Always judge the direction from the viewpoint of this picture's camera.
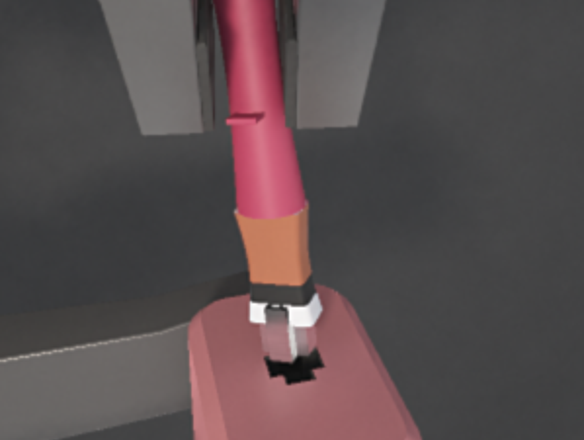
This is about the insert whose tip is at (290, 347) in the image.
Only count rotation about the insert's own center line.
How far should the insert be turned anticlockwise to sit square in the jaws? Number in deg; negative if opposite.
24
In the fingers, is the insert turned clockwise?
Yes
